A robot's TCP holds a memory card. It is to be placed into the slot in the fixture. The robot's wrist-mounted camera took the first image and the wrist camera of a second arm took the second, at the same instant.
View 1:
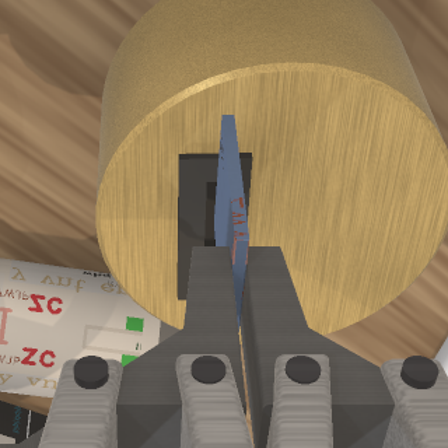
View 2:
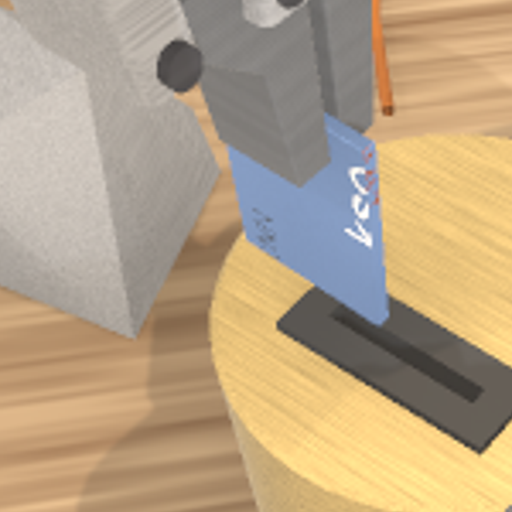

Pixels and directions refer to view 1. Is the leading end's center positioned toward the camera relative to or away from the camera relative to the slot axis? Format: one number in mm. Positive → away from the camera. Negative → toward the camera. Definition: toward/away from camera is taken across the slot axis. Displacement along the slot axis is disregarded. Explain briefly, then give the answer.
View 1: leading end at (223, 171), slot at (212, 234)
View 2: leading end at (316, 279), slot at (405, 352)
Let g be the gap along the axis, d the offset away from view 1's camera, and s the offset to the right in view 1
s ≈ 3.2 mm
In view 1 it looks -11.0 mm out along the axis: 0.64 g + 0.77 d - 0.01 s = -11.0
In view 2 it looks 10.8 mm out along the axis: 0.62 g - 0.46 d + 0.64 s = 10.8
Solving: g = 2.2 mm, d = -16.1 mm
Final answer: -16.1

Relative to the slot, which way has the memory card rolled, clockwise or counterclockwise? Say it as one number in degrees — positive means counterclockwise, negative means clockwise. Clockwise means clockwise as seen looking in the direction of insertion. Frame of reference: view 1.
-1

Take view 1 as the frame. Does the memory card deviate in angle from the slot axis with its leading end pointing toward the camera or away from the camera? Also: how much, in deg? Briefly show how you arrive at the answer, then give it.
If it were straight, the memory card would be seen about 36° from end-on
It's seen about 38° from end-on
Its back end leans 38 - 36 = 2° away from the camera, so its leading end points toward the camera
Final answer: Toward, 2°
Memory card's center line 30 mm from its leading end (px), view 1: (235, 289)
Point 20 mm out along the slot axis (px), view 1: (219, 306)
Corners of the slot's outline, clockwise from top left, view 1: (206, 182), (222, 181), (217, 281), (203, 281)
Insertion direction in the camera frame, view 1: [0.00, -0.69, 0.73]
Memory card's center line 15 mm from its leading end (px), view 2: (305, 201)
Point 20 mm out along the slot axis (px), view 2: (396, 250)
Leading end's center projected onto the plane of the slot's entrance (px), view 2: (318, 290)
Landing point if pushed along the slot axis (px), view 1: (222, 163)

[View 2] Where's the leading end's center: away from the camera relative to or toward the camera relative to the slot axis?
Away

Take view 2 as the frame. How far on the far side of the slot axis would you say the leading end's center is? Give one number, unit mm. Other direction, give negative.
12.5

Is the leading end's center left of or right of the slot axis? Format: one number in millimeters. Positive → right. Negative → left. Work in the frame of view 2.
-10.8
